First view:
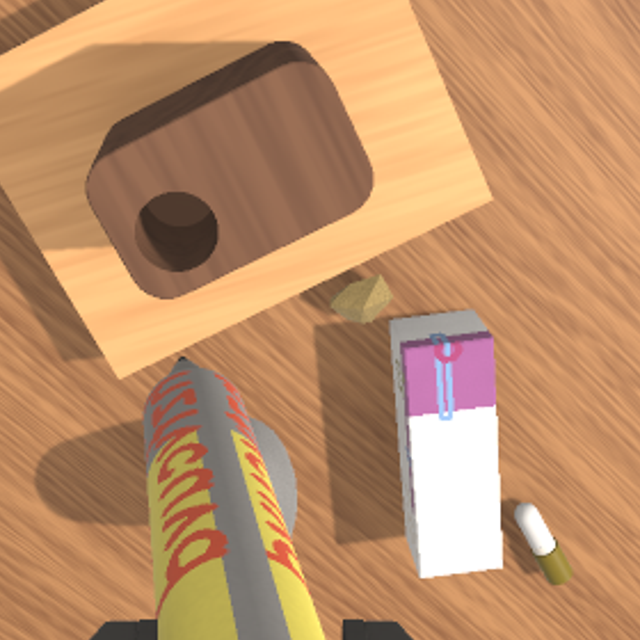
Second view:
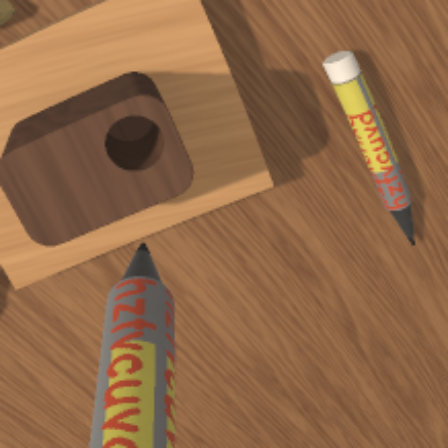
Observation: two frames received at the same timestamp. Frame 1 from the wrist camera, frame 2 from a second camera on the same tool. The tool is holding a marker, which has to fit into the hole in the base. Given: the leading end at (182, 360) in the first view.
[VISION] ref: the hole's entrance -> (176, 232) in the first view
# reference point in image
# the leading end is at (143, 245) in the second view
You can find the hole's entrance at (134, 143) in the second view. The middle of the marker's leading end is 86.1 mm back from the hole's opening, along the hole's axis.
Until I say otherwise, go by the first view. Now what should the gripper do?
Tilt the marker's back end 4 degrees to the left and 6 degrees away from the viewer, pivoting on its leading end. Move the marker 3.1 mm to the left and 2.9 mm away from the viewer. Then push it straight in.
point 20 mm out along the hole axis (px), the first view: (174, 256)
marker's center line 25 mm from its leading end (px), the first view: (193, 412)
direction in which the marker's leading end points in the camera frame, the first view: [-0.13, -0.23, 0.96]
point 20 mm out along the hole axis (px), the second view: (138, 159)
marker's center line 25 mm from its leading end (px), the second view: (140, 300)
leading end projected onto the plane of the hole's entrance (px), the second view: (125, 149)
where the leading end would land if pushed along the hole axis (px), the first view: (189, 222)
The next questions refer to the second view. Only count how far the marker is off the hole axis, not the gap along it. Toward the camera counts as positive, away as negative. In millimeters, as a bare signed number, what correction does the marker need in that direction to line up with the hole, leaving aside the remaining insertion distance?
1.7
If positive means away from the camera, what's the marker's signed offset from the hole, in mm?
+1.7 mm
